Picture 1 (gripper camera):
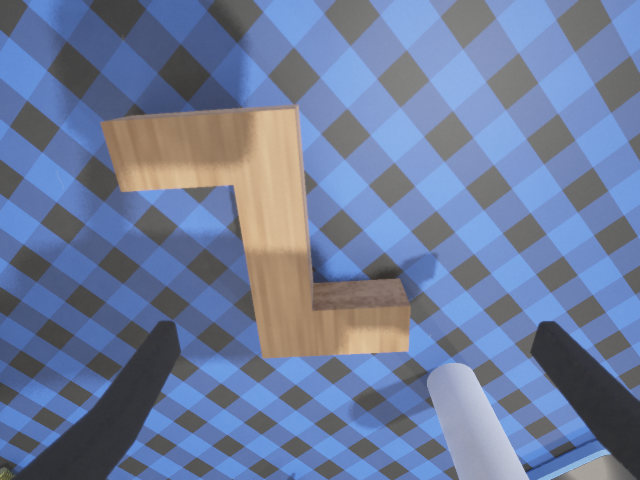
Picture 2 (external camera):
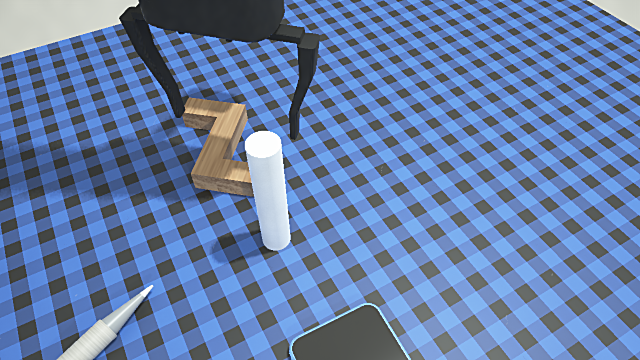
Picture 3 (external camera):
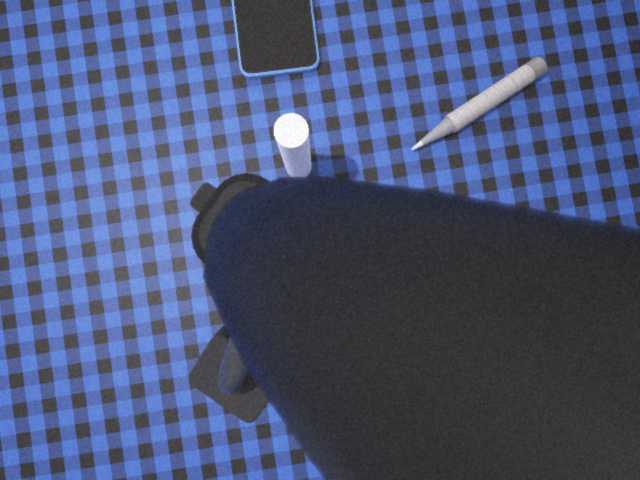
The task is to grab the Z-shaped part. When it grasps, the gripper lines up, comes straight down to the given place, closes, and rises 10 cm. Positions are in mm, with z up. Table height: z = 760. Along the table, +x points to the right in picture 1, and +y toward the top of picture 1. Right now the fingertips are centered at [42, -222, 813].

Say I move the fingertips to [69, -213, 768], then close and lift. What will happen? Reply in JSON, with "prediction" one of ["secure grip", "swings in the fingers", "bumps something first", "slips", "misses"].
{"prediction": "bumps something first"}

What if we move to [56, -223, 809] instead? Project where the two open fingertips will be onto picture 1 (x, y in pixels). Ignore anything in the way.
[231, 331] and [572, 331]

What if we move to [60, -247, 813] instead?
[249, 403] and [572, 403]

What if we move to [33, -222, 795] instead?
[169, 300] and [473, 300]

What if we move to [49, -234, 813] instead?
[207, 370] and [547, 370]

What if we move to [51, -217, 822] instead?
[198, 346] and [594, 347]
